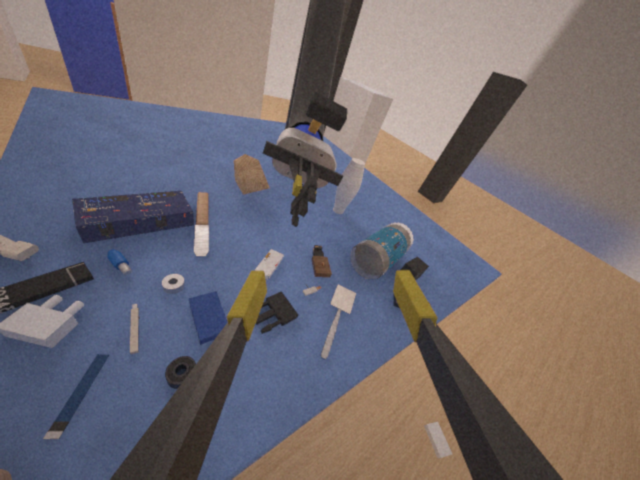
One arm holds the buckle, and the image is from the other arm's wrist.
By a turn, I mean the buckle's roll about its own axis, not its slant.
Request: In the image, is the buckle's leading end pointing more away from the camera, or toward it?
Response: toward

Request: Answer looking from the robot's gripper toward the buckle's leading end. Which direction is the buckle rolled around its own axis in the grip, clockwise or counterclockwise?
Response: counterclockwise
